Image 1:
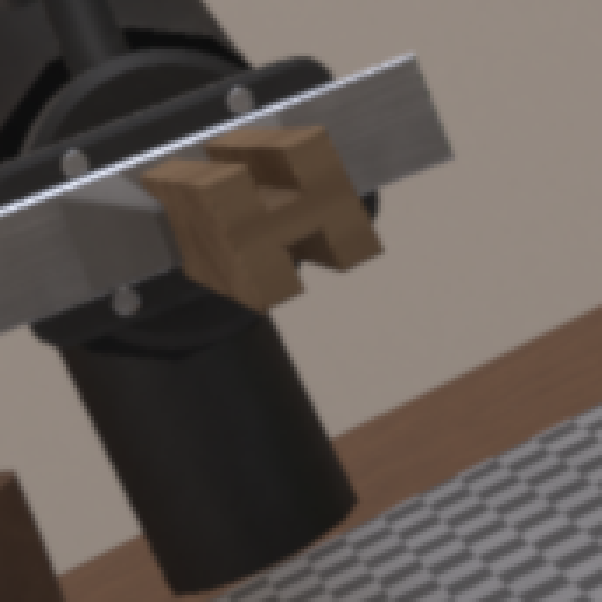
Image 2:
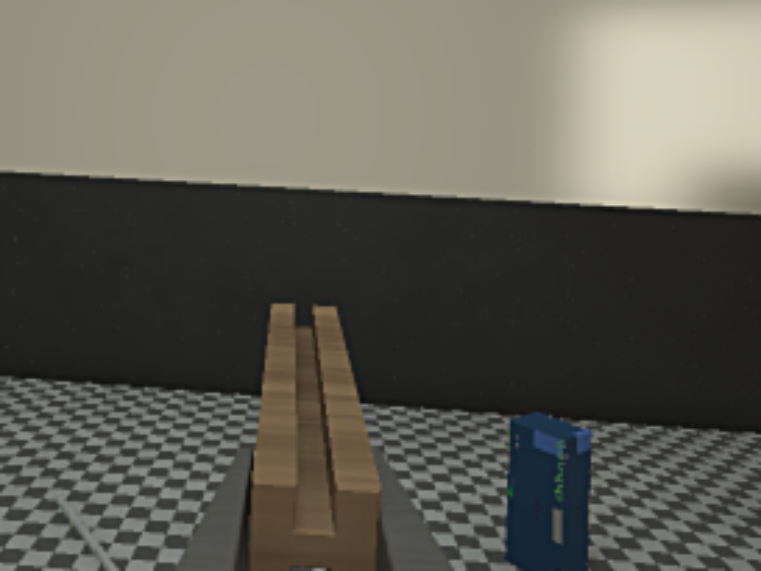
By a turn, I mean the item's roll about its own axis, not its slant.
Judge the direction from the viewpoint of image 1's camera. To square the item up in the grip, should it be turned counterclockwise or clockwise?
clockwise
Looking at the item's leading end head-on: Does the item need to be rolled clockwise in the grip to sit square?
yes
